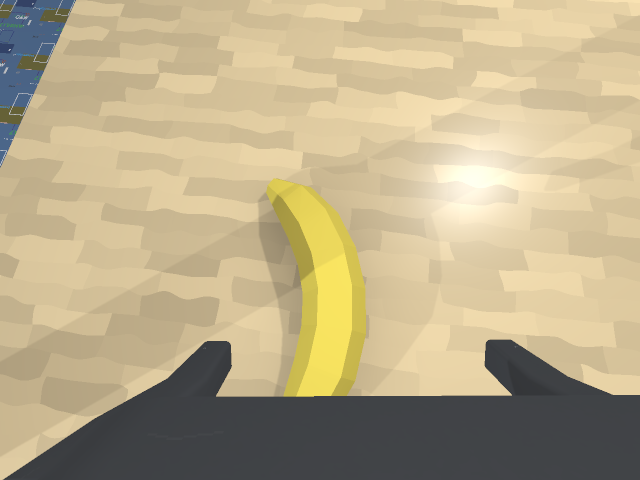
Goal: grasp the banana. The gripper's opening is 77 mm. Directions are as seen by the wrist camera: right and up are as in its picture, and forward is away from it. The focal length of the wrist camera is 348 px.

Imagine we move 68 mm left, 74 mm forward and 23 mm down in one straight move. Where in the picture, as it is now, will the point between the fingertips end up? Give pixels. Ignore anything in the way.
(211, 351)

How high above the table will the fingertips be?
15 mm

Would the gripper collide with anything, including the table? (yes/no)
yes
